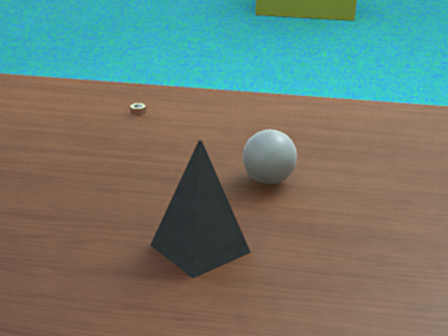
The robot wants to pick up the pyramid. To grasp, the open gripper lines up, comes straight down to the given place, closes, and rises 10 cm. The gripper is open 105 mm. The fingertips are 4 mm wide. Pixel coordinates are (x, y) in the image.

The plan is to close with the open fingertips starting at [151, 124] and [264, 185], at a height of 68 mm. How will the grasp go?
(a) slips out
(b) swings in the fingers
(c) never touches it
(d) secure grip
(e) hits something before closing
d
